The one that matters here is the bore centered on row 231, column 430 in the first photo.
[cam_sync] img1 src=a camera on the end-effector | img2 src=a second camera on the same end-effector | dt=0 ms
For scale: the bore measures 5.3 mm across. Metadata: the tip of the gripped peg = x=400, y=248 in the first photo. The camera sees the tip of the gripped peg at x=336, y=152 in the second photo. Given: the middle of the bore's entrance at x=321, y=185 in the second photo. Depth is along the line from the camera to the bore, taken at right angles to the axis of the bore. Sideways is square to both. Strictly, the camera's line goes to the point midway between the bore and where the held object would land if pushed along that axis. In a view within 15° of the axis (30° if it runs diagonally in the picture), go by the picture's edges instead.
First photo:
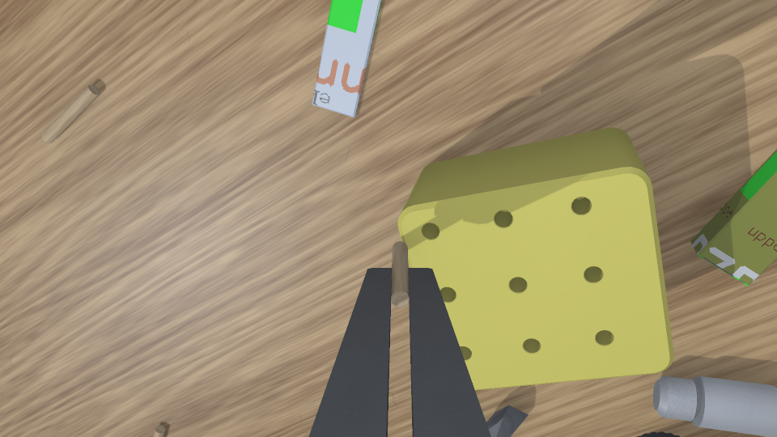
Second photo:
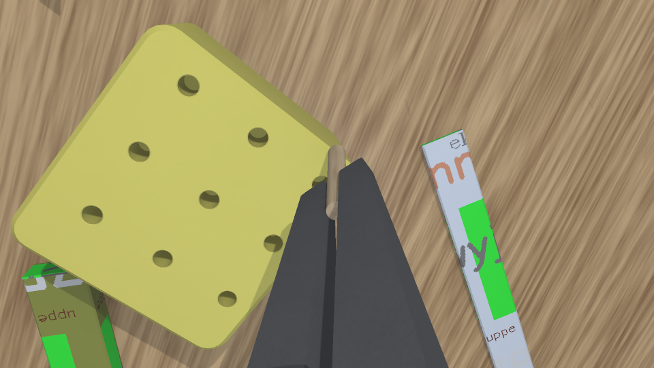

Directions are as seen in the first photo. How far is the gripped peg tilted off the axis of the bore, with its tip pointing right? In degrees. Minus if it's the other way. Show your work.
Tip at x=400, y=248
30 mm back along its center line: x=400, y=295
If it were straight, that would be at x=377, y=299
The difference has a component of 19.5 px right
At about 3.93 px/mm, that's 19.5 / 3.93 = 5.0 mm
Its back end leans asin(5.0 / 30) = 10° that way, so its tip points left
=> -10

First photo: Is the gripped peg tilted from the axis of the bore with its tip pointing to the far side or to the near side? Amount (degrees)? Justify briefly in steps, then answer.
Tip at x=400, y=248
30 mm back along its center line: x=400, y=295
If it were straight, that would be at x=377, y=299
The difference has a component of 11.1 px to the near side
At about 3.32 px/mm, that's 11.1 / 3.32 = 3.3 mm
Its back end leans asin(3.3 / 30) = 6° that way, so its tip points to the far side
=> 6° to the far side

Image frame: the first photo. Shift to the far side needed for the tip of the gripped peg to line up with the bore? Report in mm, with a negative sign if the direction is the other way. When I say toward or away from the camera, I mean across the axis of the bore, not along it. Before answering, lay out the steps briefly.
The first photo: tip at x=400, y=248, bore at x=430, y=231
The second photo: tip at x=336, y=152, bore at x=321, y=185
Let g be the gap along the axis, d the offset away from the first photo's camera, and s the offset to the right in the first photo
s ≈ -6.5 mm
In the first photo it looks 7.8 mm out along the axis: 0.44 g + 0.9 d + 0.04 s = 7.8
In the second photo it looks -7.0 mm out along the axis: 0.32 g - 0.95 d - 0.02 s = -7.0
Solving: g = 1.8 mm, d = 8.1 mm
=> -8.1

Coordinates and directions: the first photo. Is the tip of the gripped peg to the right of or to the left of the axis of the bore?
Left
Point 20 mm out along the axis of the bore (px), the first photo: x=419, y=262
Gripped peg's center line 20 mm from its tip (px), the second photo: x=336, y=186
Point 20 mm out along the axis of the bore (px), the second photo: x=330, y=210
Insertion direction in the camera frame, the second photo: [-0.13, -0.31, 0.94]
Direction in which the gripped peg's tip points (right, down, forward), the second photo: [0.00, -0.45, 0.89]
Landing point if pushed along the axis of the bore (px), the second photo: x=336, y=151
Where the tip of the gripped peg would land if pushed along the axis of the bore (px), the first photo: x=401, y=245
